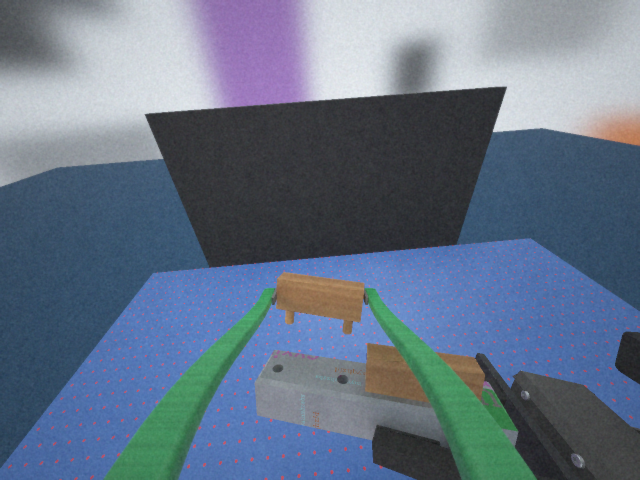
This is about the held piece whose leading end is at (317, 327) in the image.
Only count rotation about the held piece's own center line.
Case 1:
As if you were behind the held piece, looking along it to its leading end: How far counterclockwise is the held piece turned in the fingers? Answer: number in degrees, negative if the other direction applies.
-11
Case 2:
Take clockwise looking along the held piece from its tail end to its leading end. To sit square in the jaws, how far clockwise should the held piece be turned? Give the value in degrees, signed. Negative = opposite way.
-11
